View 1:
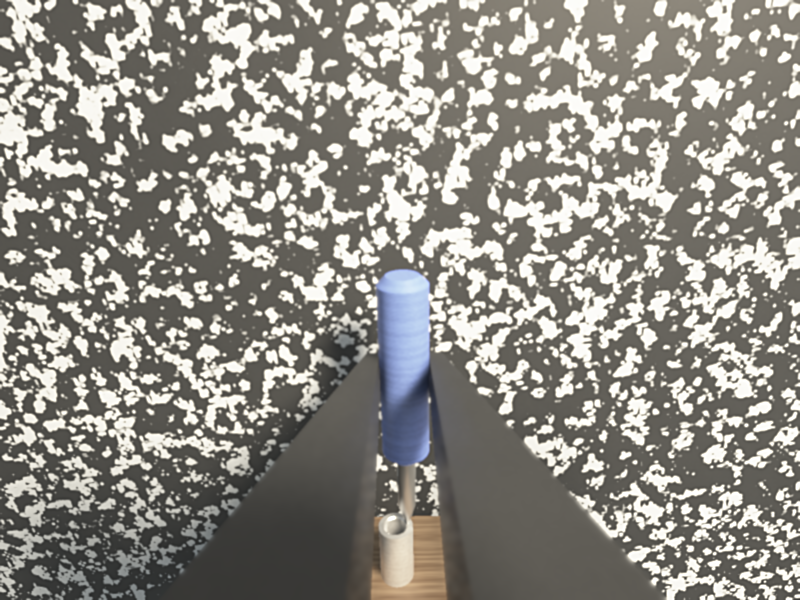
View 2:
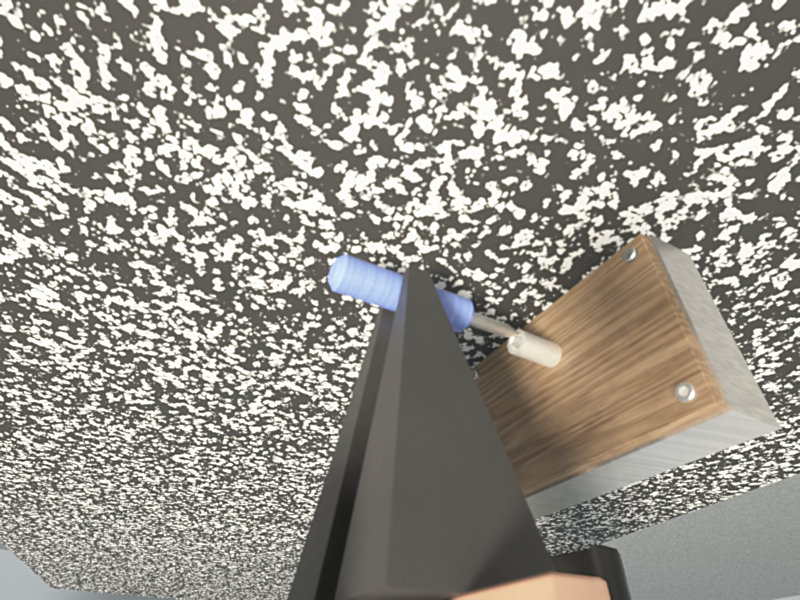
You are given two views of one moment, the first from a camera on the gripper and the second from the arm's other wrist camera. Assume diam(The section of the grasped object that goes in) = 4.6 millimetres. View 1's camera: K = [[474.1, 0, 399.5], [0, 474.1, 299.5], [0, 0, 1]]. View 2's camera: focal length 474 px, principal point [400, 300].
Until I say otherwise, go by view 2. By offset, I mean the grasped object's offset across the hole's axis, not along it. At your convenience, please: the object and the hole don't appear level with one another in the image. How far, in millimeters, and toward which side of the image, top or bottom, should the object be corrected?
Toward the bottom, 2.5 mm
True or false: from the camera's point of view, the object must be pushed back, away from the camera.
True
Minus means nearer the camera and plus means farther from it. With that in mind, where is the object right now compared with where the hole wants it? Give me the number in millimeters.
-1.9 mm
